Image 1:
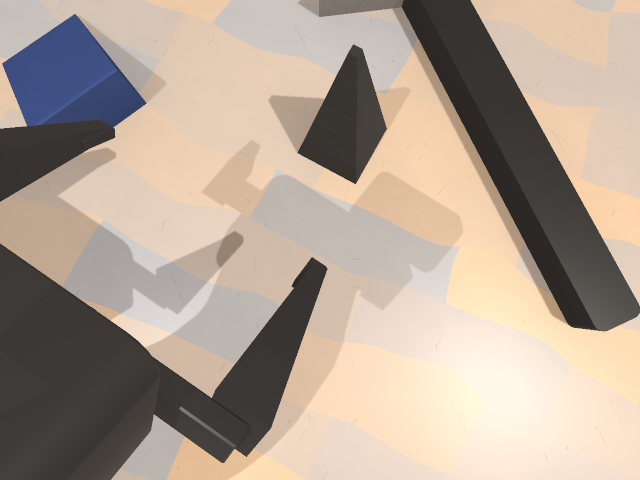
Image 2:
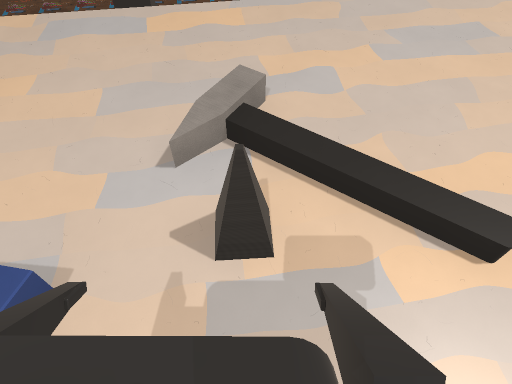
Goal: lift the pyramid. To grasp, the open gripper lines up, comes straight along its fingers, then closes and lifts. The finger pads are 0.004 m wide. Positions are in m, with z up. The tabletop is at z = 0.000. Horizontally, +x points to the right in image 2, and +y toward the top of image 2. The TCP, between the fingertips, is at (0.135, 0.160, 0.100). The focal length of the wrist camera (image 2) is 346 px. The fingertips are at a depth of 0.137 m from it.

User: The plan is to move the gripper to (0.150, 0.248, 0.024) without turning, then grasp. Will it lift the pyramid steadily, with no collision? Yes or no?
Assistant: Yes

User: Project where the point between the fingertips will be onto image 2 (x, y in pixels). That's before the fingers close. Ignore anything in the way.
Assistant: (245, 211)
